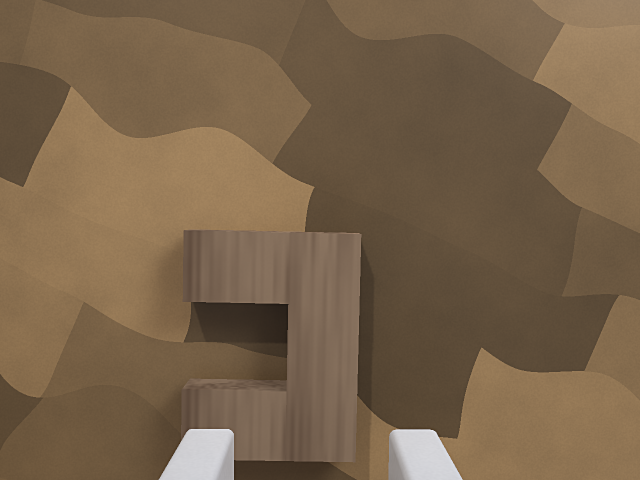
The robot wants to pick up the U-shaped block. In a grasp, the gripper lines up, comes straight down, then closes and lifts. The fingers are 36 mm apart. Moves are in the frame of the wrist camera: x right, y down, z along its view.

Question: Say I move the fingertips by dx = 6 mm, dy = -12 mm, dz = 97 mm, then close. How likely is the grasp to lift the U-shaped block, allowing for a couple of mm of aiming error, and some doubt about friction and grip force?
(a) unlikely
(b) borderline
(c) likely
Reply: b

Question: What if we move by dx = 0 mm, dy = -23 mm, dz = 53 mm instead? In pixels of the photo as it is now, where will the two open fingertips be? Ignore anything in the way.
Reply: (258, 334) and (368, 334)

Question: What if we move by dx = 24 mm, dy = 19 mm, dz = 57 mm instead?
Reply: (332, 455) and (439, 455)
